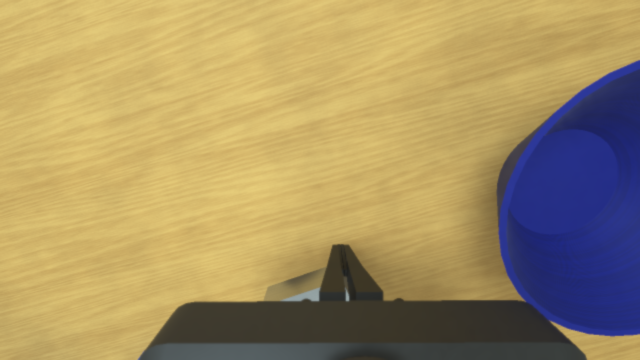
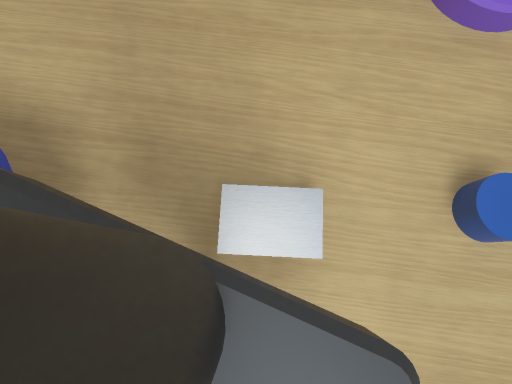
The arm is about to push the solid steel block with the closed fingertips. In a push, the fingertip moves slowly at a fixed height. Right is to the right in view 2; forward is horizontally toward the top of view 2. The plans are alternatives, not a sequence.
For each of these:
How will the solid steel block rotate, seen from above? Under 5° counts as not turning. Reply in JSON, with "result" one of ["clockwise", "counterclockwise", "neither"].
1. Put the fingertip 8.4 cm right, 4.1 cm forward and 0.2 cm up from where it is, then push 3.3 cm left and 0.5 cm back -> {"result": "neither"}
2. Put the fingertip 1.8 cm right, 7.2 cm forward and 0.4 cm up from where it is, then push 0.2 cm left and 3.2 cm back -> {"result": "counterclockwise"}
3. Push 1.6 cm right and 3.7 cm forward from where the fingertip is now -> {"result": "clockwise"}
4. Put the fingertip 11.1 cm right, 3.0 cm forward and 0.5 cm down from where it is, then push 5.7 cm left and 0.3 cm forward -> {"result": "neither"}
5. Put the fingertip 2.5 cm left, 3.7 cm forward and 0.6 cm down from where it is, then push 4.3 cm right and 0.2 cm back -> {"result": "neither"}
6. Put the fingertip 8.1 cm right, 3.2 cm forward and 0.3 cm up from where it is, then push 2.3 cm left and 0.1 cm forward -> {"result": "neither"}
